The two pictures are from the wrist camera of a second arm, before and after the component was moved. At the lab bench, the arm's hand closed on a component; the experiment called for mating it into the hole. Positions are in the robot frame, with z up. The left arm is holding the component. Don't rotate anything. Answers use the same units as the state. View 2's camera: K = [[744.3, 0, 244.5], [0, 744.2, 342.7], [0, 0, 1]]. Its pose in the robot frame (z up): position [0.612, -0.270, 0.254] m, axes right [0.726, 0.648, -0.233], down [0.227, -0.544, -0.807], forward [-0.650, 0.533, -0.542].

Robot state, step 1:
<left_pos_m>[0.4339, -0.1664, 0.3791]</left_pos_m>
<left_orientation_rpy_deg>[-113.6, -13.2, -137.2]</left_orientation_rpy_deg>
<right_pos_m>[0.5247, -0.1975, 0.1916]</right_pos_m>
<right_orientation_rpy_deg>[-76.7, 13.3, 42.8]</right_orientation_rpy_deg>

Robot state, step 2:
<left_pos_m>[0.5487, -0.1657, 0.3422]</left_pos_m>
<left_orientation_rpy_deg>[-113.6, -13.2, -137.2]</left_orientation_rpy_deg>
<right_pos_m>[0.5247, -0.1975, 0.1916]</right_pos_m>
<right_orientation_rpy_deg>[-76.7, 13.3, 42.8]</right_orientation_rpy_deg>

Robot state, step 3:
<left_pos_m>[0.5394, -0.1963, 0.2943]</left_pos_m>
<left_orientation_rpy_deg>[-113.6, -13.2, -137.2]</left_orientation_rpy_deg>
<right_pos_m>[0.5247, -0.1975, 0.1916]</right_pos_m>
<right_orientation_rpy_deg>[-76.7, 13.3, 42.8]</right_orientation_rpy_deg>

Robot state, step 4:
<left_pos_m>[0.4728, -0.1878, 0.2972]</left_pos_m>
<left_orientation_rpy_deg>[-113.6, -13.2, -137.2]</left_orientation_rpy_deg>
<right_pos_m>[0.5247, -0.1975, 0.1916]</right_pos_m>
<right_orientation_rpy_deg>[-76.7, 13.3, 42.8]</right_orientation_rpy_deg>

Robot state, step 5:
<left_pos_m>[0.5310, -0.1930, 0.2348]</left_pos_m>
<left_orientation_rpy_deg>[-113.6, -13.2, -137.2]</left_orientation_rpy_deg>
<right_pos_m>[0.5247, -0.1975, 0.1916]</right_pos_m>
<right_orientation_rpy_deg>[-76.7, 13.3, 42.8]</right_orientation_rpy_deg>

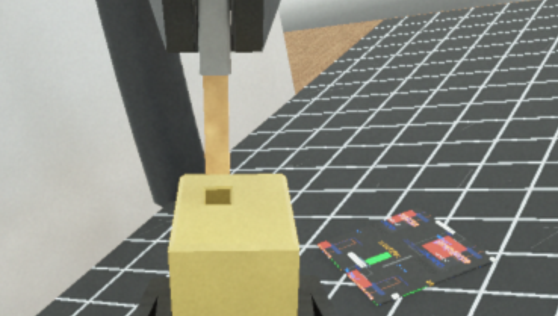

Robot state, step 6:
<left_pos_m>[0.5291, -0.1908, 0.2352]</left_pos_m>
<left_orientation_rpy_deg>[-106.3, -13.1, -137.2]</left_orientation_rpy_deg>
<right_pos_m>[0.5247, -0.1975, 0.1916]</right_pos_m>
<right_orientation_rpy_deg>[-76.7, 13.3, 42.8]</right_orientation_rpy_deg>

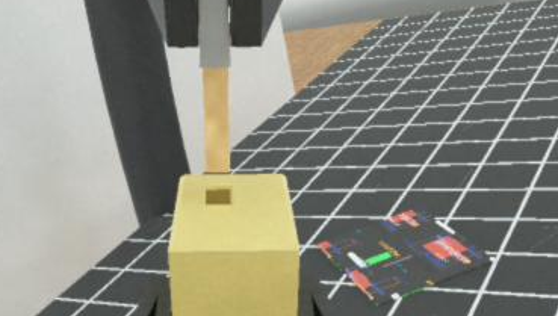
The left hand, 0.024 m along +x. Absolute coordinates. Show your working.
Now at [0.5291, -0.1908, 0.2352]
Move by [0.0240, 0.0000, 0.0000]
x: 0.5291 + 0.0240 = 0.5531
y: -0.1908 + 0.0000 = -0.1908
z: 0.2352 + 0.0000 = 0.2352
Final answer: [0.5531, -0.1908, 0.2352]
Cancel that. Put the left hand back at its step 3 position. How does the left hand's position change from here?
[0.0103, -0.0055, 0.0591]
